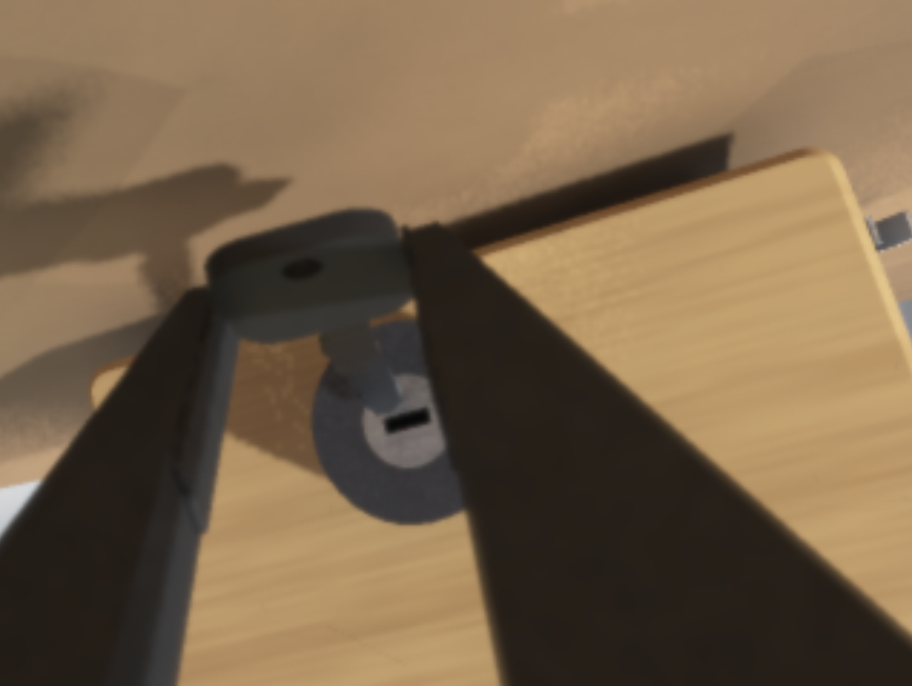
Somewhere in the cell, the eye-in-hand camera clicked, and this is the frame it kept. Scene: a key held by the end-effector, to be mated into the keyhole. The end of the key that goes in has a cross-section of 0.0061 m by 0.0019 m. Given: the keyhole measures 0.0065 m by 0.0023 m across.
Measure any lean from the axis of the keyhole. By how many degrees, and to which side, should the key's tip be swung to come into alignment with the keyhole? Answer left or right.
5 degrees, right
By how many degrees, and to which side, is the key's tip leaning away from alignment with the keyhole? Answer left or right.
5 degrees, left
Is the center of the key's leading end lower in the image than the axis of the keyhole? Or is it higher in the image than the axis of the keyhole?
Higher
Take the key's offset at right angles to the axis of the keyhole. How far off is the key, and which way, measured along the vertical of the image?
1.7 mm toward the top
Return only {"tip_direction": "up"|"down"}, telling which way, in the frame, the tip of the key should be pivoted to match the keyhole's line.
{"tip_direction": "up"}
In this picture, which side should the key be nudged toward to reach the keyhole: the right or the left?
It should be nudged toward the right.
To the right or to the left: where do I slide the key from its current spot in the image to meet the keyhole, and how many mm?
To the right, 2.7 mm
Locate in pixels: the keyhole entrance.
[407, 420]
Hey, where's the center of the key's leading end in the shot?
[382, 407]
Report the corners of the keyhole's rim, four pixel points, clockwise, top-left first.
[382, 418], [427, 406], [432, 422], [386, 435]
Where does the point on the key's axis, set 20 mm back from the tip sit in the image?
[353, 353]
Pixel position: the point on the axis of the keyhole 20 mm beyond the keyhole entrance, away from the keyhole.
[365, 420]
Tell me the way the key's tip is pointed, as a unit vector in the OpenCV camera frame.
[0.21, 0.46, 0.86]
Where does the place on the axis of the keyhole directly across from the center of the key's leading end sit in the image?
[402, 420]
